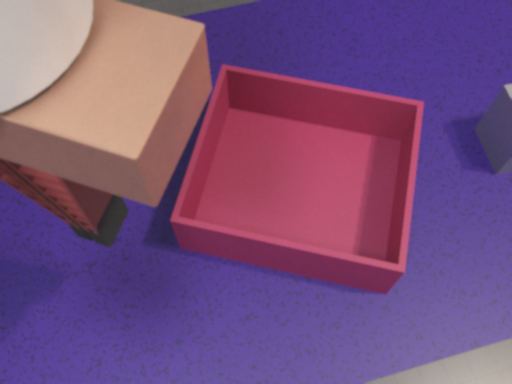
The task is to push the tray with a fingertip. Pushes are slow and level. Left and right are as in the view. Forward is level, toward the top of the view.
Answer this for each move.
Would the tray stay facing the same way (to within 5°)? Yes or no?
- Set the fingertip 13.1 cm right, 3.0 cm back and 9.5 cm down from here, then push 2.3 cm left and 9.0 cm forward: Yes
